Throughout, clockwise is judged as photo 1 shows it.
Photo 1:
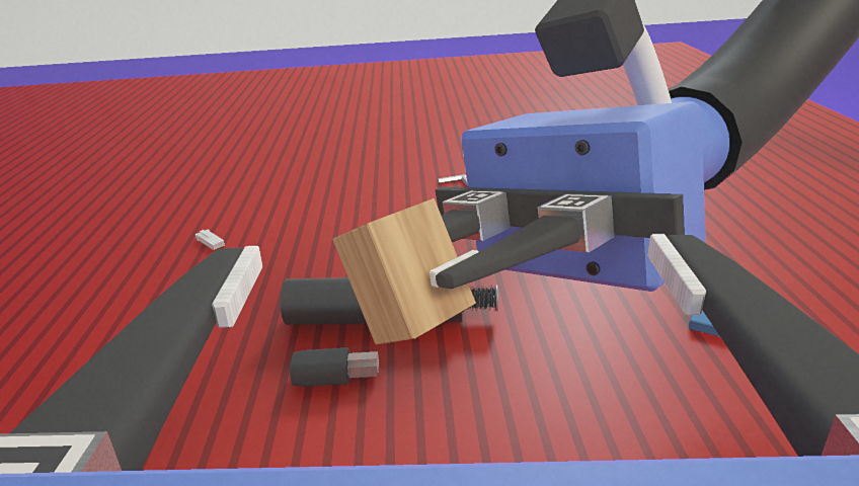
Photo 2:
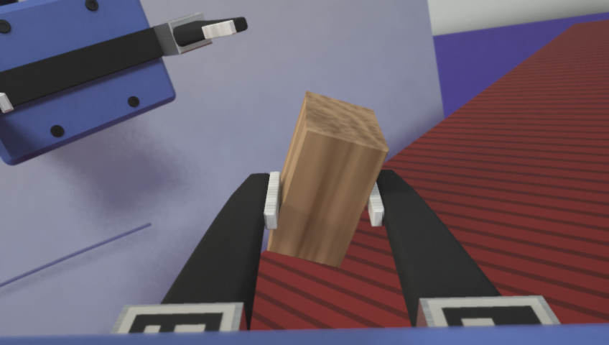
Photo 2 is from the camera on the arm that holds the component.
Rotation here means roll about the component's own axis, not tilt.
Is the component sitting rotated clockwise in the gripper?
no
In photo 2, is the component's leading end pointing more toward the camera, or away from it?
away
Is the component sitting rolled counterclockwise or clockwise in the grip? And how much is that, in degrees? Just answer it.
18 deg counterclockwise
